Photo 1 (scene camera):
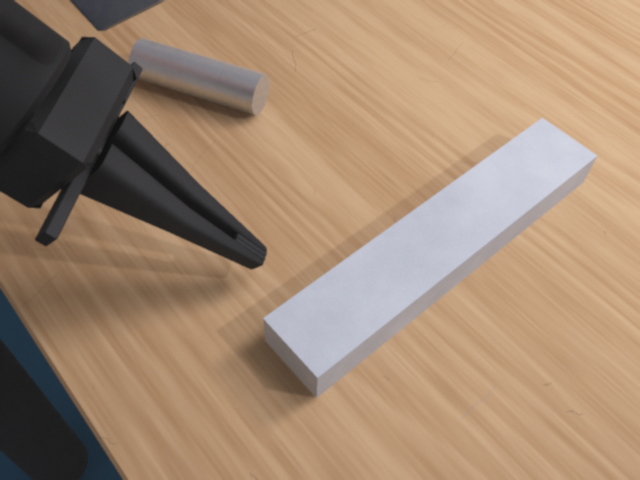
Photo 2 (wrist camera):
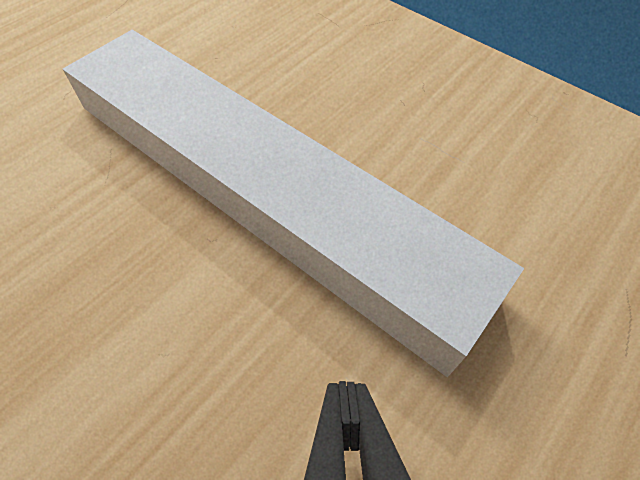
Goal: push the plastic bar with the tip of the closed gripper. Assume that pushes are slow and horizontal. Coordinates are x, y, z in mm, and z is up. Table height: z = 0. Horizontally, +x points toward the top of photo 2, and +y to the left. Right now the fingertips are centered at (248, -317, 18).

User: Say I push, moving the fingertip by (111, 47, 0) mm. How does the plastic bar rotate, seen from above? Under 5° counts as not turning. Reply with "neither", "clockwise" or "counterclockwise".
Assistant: neither

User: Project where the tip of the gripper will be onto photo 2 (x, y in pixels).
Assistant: (235, 145)

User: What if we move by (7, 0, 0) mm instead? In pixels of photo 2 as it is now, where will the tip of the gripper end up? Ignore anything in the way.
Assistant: (345, 373)

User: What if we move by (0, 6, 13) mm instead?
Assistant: (329, 383)
